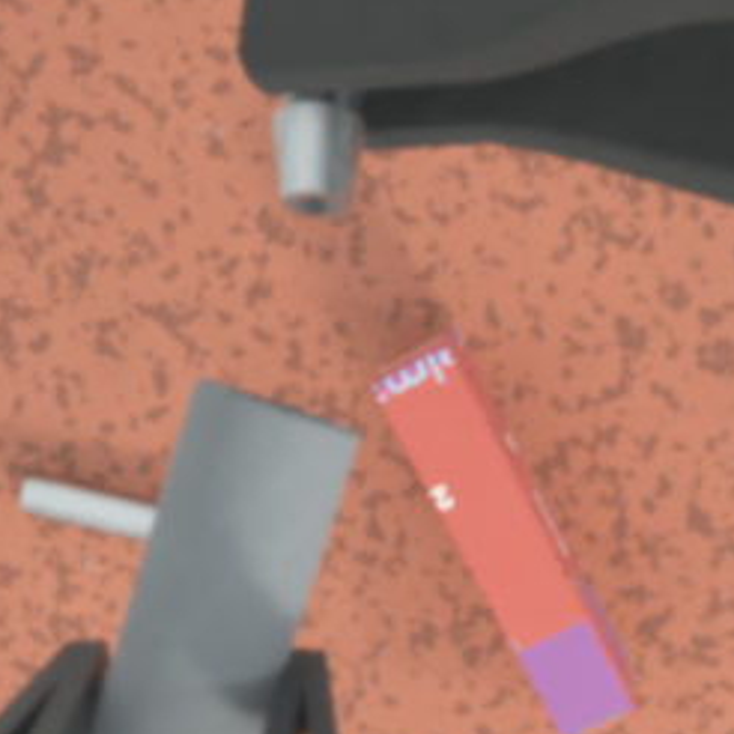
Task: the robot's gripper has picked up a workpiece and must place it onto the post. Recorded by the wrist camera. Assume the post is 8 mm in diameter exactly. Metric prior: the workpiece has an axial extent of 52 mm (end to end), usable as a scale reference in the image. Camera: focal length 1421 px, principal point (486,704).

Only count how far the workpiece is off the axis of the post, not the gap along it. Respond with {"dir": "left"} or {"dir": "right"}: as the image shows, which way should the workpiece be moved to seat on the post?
{"dir": "right"}
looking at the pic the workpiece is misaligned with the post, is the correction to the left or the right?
to the right
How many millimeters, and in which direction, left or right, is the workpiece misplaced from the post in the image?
2.2 mm, left
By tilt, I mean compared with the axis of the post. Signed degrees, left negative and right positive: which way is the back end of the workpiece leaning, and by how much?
-15°
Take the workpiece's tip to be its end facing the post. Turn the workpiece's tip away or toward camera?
away
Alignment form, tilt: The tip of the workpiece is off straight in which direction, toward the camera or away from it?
The tip is off straight by 15° toward the camera.
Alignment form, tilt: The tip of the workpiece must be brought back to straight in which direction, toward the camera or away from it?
The tip must be brought back 15° away from the camera.
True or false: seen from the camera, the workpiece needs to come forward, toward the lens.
False
